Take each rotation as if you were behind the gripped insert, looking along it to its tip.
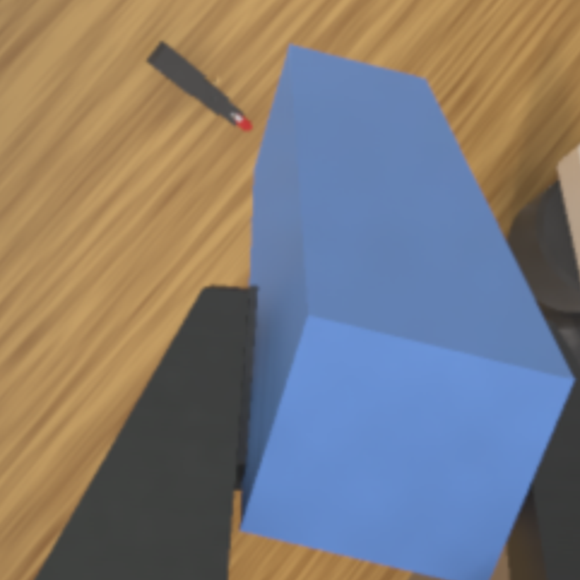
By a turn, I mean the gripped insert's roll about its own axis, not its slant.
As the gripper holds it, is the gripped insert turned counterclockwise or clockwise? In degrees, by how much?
clockwise, 10°
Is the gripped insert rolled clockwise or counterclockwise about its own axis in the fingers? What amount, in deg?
clockwise, 10°
